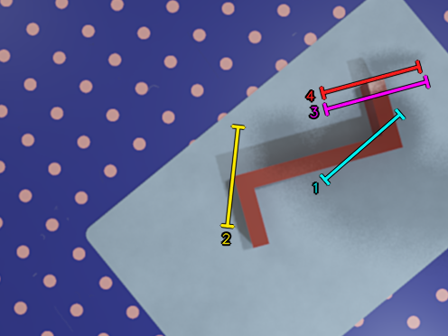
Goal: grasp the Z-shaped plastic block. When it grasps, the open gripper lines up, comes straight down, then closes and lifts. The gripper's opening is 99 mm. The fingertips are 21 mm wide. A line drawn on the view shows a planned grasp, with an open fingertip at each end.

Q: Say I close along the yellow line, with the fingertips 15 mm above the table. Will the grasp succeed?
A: No
